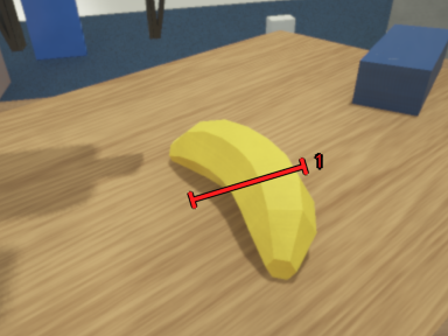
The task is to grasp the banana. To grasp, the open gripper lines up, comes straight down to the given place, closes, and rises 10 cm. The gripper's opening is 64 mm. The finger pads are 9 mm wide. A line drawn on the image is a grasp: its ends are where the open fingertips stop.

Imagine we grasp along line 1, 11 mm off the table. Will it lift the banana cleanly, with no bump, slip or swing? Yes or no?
Yes
